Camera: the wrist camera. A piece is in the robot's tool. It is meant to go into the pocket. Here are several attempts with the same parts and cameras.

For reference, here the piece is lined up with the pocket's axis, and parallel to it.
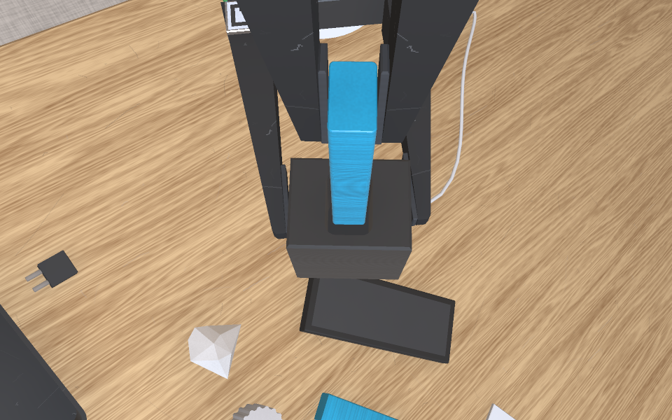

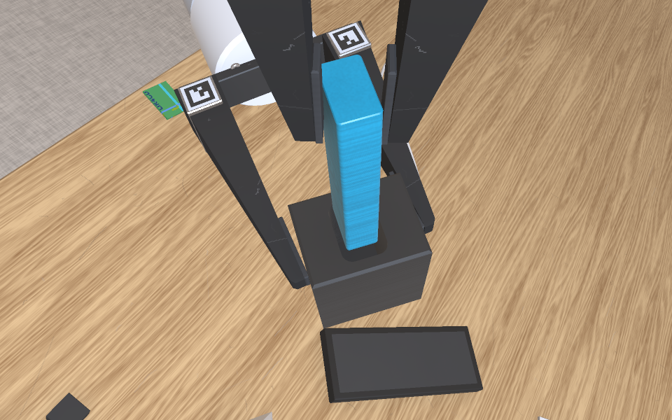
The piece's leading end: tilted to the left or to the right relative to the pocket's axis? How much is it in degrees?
0 degrees
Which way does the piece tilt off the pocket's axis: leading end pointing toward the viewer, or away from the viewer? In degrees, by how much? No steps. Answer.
0 degrees
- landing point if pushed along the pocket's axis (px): (355, 232)
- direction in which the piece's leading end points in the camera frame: [0.05, 0.44, 0.90]
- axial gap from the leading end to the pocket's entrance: 8.5 mm

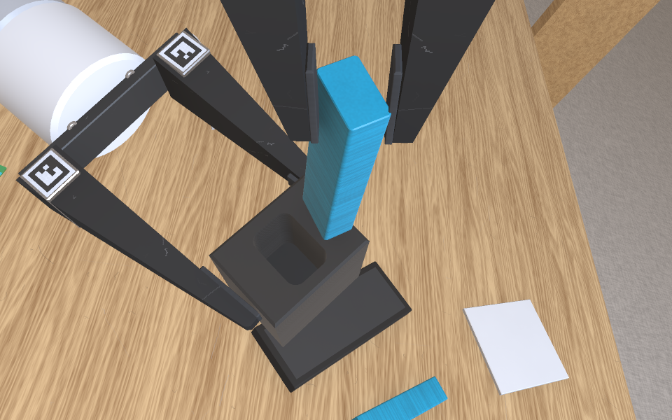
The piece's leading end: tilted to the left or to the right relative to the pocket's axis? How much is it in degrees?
left, 4 degrees
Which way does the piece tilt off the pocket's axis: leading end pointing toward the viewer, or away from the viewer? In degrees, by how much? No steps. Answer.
toward, 2 degrees
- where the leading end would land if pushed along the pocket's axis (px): (327, 214)
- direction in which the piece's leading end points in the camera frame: [-0.10, 0.38, 0.92]
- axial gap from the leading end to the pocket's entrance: 2.5 mm

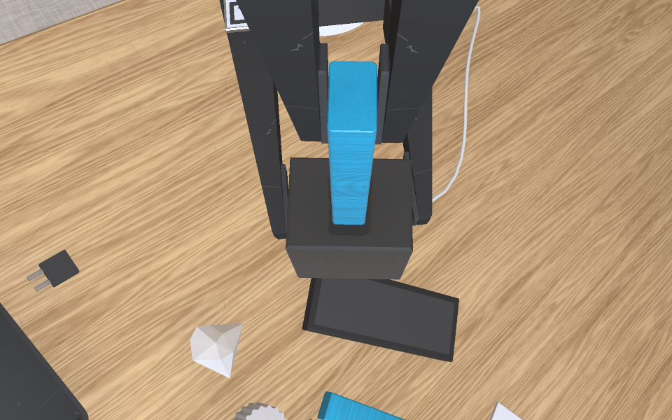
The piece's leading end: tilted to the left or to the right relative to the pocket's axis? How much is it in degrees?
left, 1 degree
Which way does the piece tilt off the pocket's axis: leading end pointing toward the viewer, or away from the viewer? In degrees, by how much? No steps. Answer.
0 degrees
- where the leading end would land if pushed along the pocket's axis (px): (349, 200)
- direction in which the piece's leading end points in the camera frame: [0.01, 0.30, 0.95]
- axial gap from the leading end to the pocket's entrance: 0.8 mm

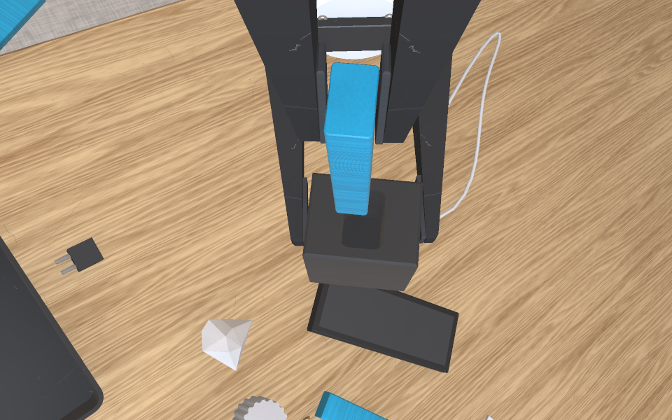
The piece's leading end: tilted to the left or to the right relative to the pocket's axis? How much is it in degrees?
right, 1 degree
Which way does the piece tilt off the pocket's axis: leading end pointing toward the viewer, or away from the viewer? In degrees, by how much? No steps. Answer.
away, 4 degrees
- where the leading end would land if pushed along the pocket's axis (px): (352, 208)
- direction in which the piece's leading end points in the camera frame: [0.04, 0.24, 0.97]
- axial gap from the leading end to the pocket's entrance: 24.3 mm
